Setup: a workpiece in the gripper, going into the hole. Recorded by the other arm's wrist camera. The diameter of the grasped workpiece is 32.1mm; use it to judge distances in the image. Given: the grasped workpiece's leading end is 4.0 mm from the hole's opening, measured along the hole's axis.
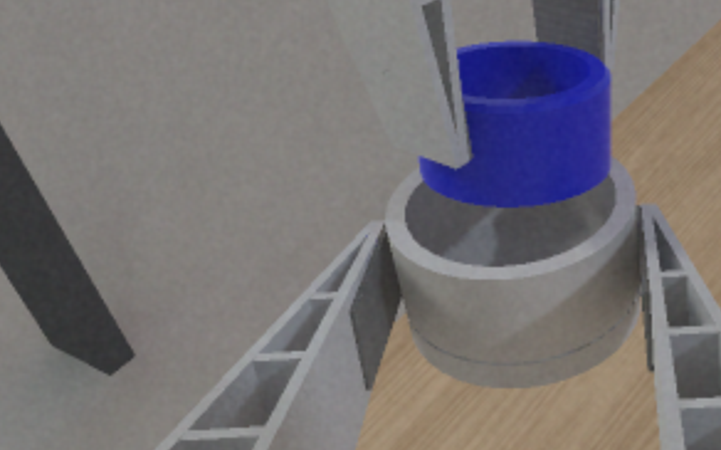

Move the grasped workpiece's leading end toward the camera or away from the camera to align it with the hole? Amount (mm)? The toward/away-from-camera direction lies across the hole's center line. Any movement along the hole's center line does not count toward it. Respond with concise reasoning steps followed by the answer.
Leading end at (516, 163), hole at (511, 200)
Gap along the axis ≈ 4.0 mm
Pushed straight in, it lands at (519, 183)
Its miss has a component of 15.9 px away from the camera
Scale that way ≈ 3.29 px/mm
Offset = 15.9 / 3.29 = 4.8 mm
Answer: Toward, 4.8 mm

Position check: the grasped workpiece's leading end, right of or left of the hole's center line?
Right

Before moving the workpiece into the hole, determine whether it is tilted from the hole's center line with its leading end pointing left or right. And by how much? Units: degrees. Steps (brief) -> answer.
Leading end at (516, 163)
10 mm back along its center line: (513, 108)
If it were straight, that would be at (509, 112)
The difference has a component of 4.8 px right
At about 6.14 px/mm, that's 4.8 / 6.14 = 0.8 mm
Its back end leans asin(0.8 / 10) = 5° that way, so its leading end points left
Answer: Left, 5 deg

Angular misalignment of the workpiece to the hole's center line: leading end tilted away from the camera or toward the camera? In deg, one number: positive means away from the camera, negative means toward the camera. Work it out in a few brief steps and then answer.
Leading end at (516, 163)
10 mm back along its center line: (513, 108)
If it were straight, that would be at (509, 112)
The difference has a component of 3.8 px away from the camera
At about 3.01 px/mm, that's 3.8 / 3.01 = 1.3 mm
Its back end leans asin(1.3 / 10) = 7° that way, so its leading end points toward the camera
Answer: -7
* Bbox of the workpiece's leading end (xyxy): [420, 126, 610, 207]
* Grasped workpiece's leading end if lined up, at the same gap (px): (508, 180)
